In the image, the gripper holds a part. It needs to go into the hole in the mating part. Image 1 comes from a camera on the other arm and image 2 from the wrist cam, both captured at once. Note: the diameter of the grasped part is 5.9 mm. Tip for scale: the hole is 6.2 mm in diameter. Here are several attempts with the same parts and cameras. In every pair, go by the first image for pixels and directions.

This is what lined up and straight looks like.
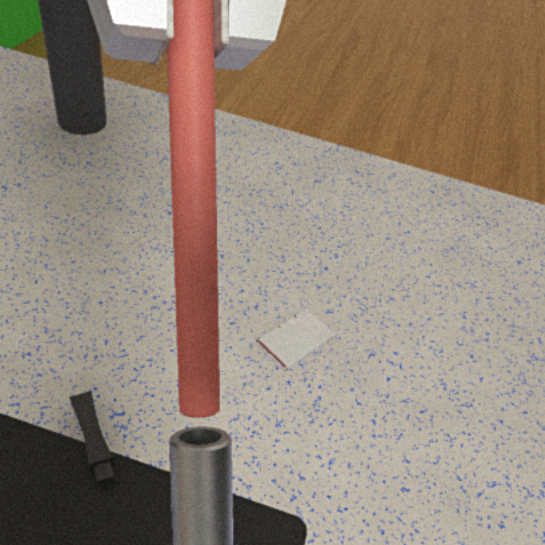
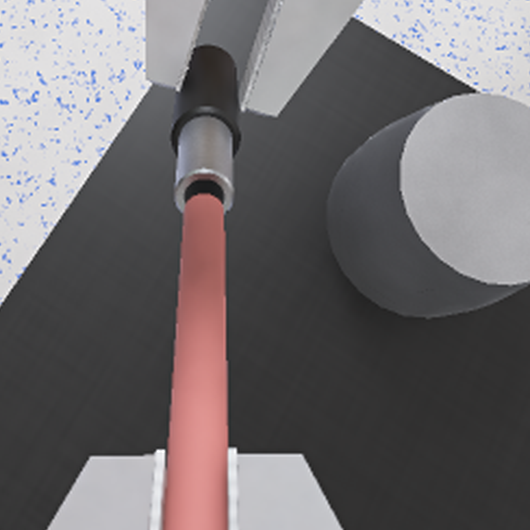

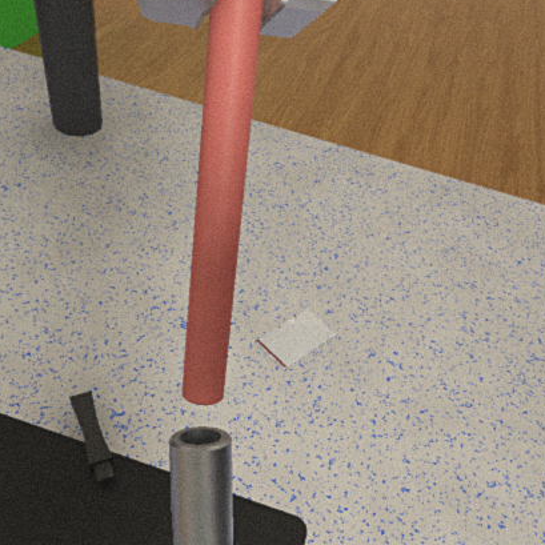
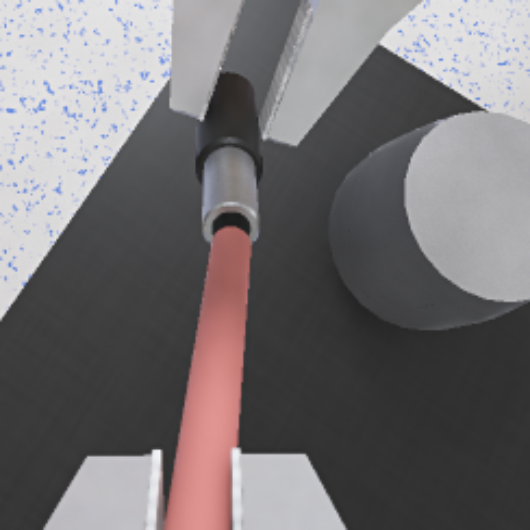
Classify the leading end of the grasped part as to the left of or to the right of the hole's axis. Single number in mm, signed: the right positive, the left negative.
0.4

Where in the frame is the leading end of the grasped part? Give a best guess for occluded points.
[202, 398]

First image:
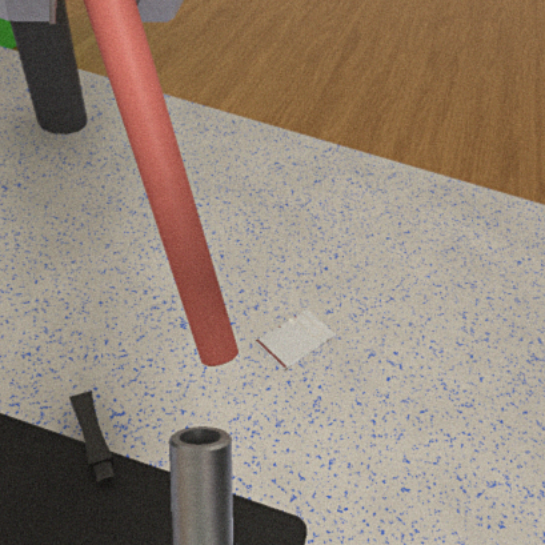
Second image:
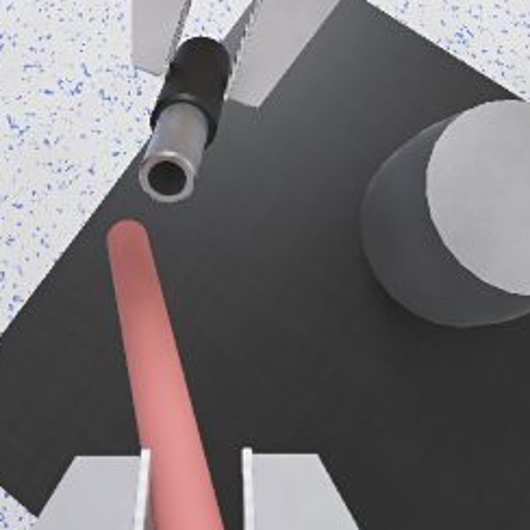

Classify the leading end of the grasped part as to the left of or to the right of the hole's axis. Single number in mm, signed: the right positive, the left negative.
3.2

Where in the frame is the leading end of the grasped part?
[220, 358]

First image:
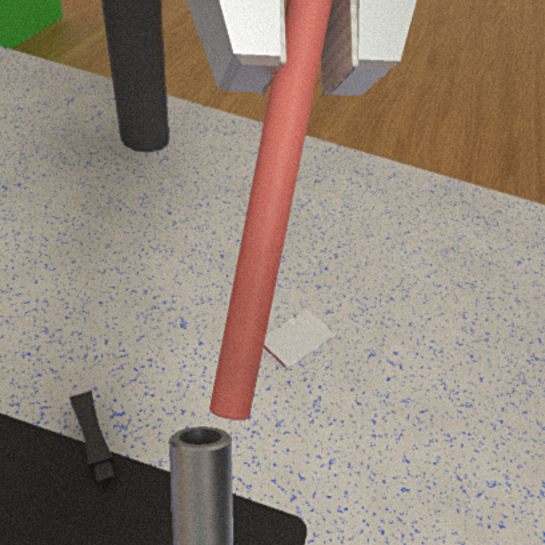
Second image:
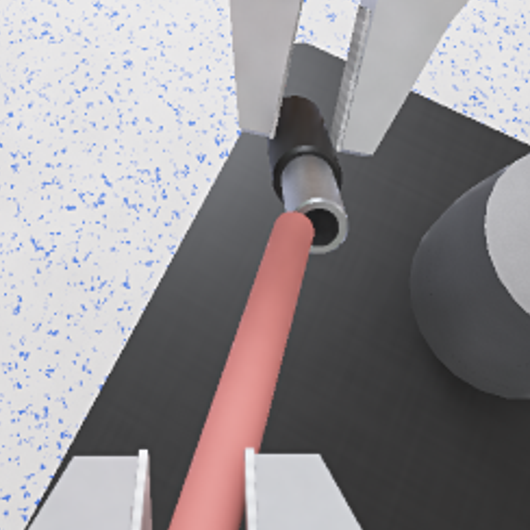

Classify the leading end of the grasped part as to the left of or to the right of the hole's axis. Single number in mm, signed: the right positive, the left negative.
4.2

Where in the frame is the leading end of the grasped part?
[228, 415]
